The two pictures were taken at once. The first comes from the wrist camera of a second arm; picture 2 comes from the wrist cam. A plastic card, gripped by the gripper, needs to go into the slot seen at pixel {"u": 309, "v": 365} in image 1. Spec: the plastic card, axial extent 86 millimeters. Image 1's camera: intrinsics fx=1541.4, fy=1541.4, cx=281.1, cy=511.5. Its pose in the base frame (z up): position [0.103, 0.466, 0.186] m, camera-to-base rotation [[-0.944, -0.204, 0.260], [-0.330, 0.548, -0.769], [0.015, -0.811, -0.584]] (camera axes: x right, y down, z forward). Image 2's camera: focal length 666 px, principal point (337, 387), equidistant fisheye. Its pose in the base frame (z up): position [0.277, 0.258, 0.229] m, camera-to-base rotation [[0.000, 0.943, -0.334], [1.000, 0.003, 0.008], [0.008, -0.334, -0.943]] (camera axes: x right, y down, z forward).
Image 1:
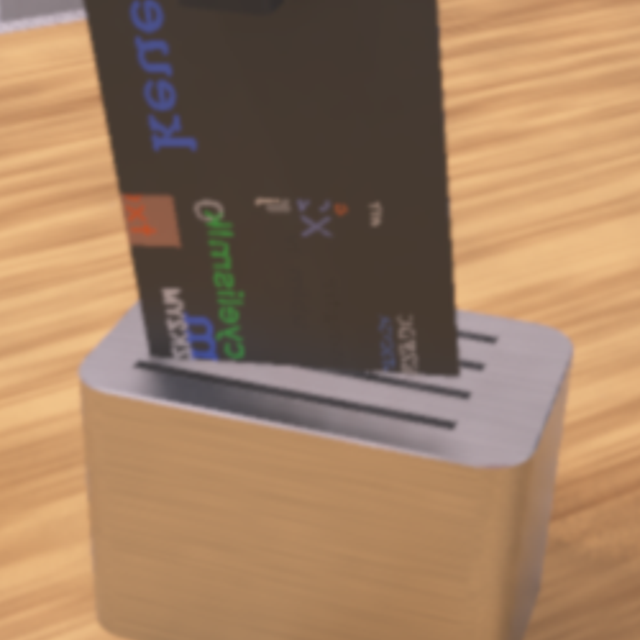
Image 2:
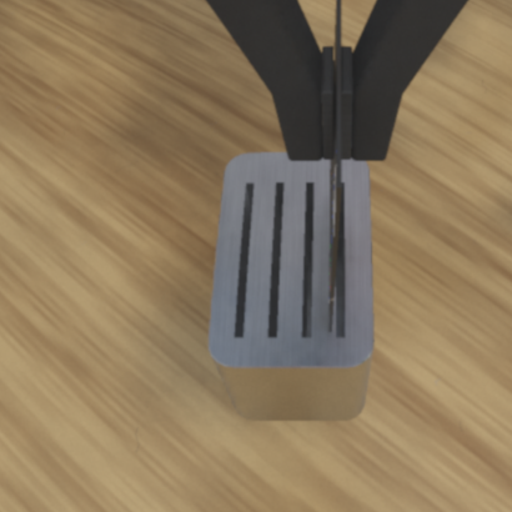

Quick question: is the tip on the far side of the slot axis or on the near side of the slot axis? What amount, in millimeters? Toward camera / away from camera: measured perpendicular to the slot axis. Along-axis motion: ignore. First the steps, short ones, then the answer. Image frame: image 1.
Image 1: tip at (299, 366), slot at (309, 365)
Image 2: tip at (330, 246), slot at (308, 254)
Let g be the gap along the axis, d the offset away from image 1's camera, and s the offset to the right in image 1
s ≈ -1.6 mm
In image 1 it looks -0.2 mm out along the axis: 0.86 g + 0.5 d = -0.2
In image 2 it looks 6.9 mm across the axis (right is positive): -0.97 d - 0.24 s = 6.9
Solving: g = 3.7 mm, d = -6.7 mm
Final answer: near side, 6.7 mm
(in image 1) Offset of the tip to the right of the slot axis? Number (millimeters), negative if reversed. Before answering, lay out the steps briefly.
Tip at (299, 366), slot at (309, 365)
Gap along the axis ≈ 3.7 mm
Pushed straight in, it lands at (299, 385)
Its miss has a component of 9.8 px left
Scale that way ≈ 5.96 px/mm
Offset = 9.8 / 5.96 = 1.6 mm
Final answer: -1.6
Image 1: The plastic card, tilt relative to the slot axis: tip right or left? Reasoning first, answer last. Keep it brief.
Tip at (299, 366)
50 mm back along its center line: (262, 68)
If it were straight, that would be at (307, 69)
The difference has a component of 45.2 px left
At about 6.84 px/mm, that's 45.2 / 6.84 = 6.6 mm
Its back end leans asin(6.6 / 50) = 8° that way, so its tip points right
Final answer: right
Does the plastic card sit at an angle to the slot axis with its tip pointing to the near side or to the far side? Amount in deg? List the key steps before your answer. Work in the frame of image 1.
If it were straight, the plastic card would be seen about 60° from end-on
It's seen about 61° from end-on
Its back end leans 61 - 60 = 1° to the far side, so its tip points to the near side
Final answer: near side, 1°
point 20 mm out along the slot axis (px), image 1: (312, 258)
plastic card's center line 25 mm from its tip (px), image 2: (332, 209)
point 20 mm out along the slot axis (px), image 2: (306, 218)
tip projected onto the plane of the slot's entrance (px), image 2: (330, 253)
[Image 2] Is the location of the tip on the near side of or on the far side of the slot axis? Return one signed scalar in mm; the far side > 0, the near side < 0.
+0.2
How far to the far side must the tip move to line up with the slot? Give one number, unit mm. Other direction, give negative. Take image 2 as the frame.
-0.2
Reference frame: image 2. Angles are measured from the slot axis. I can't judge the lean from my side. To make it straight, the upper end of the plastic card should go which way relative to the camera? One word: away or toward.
away
